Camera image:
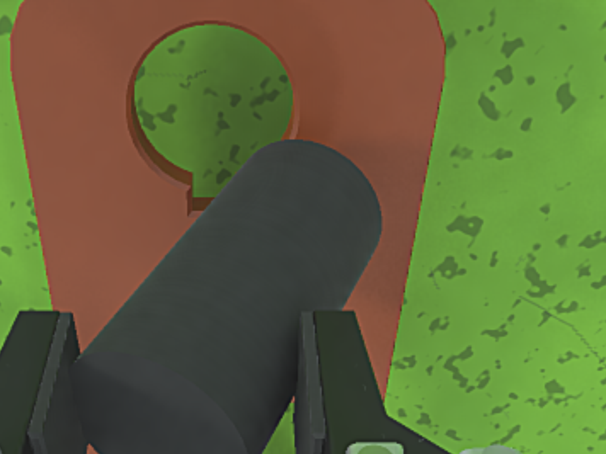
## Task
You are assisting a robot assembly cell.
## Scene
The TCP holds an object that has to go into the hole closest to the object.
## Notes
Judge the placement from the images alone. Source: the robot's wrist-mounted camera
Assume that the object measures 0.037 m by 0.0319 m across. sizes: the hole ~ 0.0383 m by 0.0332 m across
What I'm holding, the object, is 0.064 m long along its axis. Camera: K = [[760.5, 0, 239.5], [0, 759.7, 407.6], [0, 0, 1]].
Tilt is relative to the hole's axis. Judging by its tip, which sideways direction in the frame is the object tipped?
Right
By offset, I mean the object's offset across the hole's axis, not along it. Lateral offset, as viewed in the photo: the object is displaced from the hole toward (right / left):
Right
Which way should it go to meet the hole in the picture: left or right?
Left
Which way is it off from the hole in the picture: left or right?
Right
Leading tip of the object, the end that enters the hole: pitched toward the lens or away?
Toward the lens
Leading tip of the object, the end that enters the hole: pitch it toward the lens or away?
Away
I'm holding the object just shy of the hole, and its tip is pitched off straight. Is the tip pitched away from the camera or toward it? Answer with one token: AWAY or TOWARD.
TOWARD
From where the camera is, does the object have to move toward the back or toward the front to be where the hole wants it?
front
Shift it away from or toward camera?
Toward
